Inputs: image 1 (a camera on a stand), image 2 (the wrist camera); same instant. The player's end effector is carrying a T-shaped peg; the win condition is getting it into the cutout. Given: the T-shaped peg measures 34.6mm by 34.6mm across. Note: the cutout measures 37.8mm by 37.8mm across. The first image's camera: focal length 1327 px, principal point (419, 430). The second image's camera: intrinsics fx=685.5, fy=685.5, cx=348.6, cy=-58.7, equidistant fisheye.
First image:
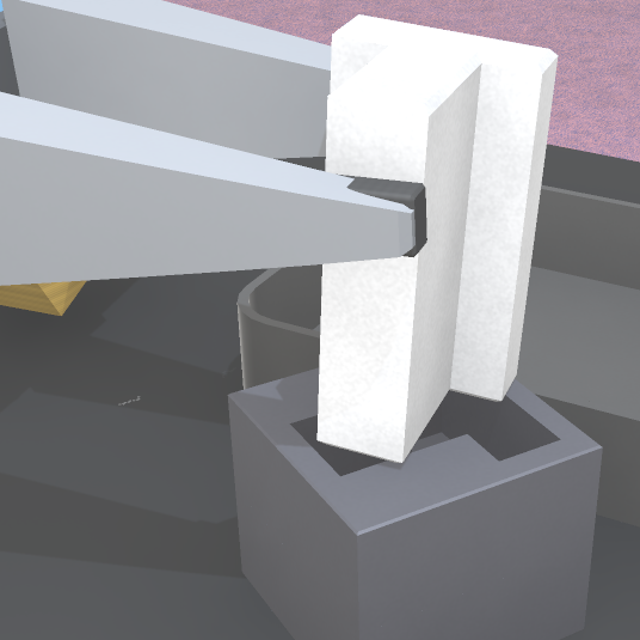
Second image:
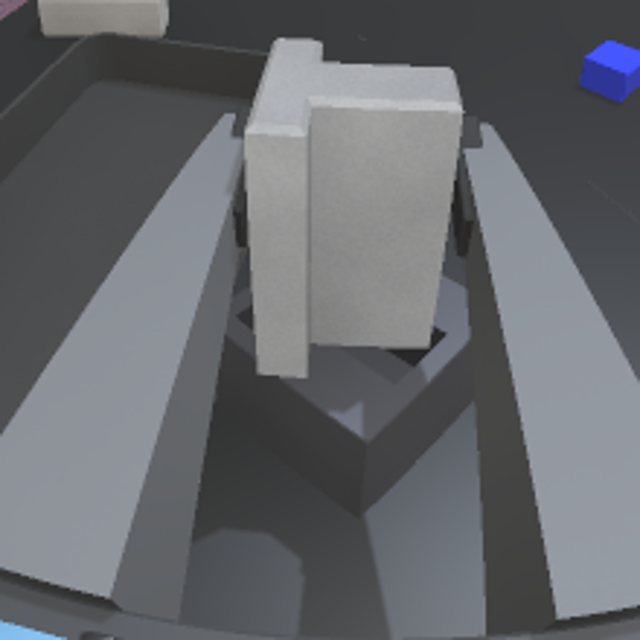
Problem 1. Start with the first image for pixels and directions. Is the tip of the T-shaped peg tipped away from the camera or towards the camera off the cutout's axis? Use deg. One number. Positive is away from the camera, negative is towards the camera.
1
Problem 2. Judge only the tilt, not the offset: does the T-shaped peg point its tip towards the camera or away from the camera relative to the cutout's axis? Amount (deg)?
1° away
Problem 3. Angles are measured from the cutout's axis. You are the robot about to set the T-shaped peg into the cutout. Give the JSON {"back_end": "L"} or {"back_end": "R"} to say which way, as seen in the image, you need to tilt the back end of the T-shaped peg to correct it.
{"back_end": "L"}
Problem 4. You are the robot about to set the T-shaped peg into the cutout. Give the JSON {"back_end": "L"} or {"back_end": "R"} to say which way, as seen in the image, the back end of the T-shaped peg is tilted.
{"back_end": "R"}
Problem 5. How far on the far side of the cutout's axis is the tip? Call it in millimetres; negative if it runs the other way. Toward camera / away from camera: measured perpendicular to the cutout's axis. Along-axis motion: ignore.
2.6
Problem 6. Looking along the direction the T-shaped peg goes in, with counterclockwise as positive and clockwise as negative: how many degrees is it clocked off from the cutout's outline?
39°
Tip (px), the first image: (395, 405)
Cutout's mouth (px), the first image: (410, 418)
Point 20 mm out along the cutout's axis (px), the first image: (410, 317)
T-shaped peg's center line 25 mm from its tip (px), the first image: (403, 279)
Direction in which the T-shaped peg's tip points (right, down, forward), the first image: [-0.07, 0.82, 0.57]
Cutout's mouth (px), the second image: (354, 315)
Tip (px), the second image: (347, 323)
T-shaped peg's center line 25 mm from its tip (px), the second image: (351, 241)
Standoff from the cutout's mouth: 1.1 mm
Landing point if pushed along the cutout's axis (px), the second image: (347, 326)
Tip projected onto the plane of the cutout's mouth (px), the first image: (395, 410)
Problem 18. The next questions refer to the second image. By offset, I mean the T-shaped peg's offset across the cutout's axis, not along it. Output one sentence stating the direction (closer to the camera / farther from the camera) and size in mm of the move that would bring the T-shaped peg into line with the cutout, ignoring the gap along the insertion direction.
Move it 3.4 mm farther from the camera.
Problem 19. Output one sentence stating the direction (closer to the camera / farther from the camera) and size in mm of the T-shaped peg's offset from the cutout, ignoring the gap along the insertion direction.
The T-shaped peg is 3.4 mm closer to the camera.
